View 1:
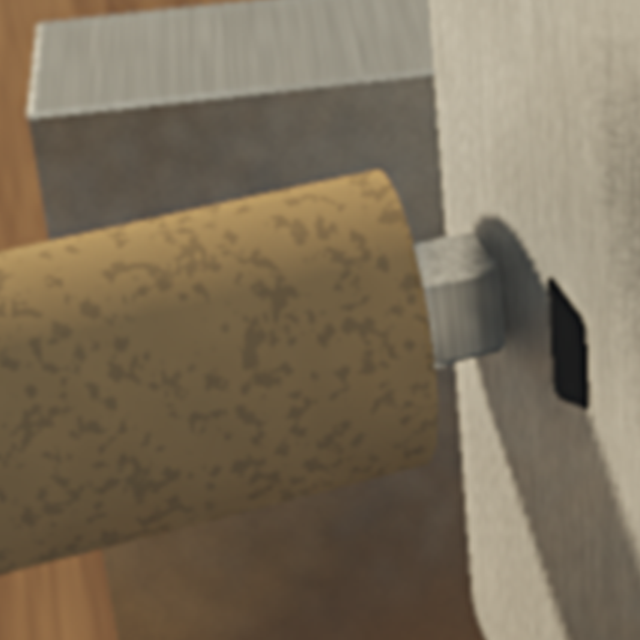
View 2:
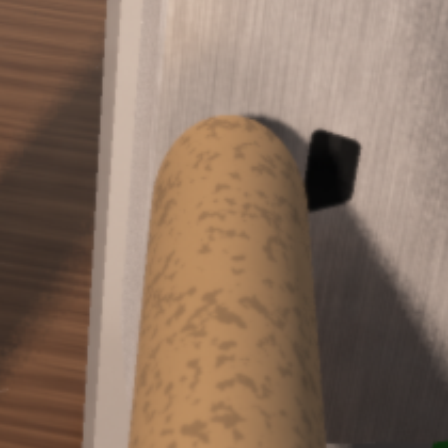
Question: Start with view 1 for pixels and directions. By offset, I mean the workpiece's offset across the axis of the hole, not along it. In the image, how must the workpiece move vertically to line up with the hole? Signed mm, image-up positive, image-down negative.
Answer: -6.9 mm
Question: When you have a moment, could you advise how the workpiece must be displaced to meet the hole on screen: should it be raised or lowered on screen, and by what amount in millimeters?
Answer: Lowered, 6.9 mm
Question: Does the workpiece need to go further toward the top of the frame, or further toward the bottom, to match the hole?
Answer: Further toward the bottom
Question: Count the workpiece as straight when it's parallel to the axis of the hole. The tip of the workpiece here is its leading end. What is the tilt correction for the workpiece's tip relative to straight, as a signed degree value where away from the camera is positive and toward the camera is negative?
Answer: +6°
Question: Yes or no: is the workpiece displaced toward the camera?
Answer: No
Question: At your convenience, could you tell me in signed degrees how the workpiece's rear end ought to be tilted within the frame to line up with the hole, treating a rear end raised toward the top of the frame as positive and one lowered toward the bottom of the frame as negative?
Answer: -5°
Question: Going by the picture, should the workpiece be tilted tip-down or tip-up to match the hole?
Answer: tip-up
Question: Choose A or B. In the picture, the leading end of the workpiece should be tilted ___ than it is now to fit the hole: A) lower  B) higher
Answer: B
